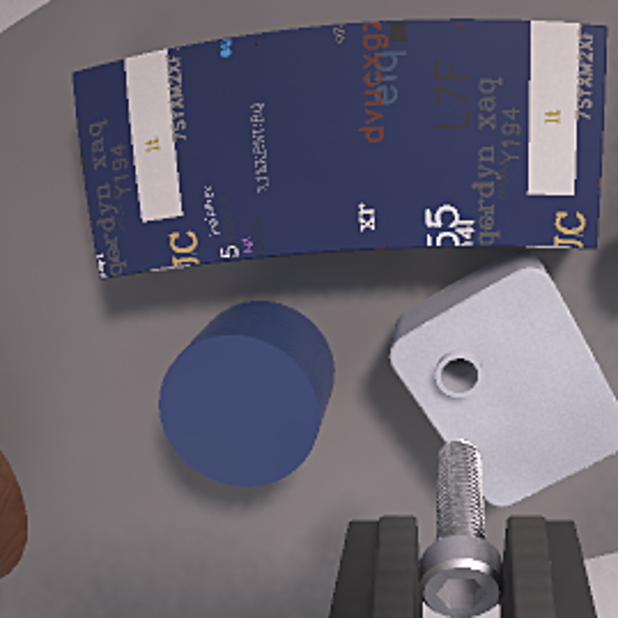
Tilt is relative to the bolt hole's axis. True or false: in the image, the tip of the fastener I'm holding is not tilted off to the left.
True
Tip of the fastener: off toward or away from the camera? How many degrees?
Toward, 6°
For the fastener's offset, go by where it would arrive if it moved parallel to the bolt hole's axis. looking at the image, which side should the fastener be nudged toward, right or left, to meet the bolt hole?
right
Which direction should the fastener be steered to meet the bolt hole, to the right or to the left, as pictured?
It should be steered to the right.
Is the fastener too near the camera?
Yes
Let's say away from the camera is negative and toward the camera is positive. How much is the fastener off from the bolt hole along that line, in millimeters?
+2.3 mm
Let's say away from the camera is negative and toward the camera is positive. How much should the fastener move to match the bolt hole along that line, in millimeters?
-2.3 mm
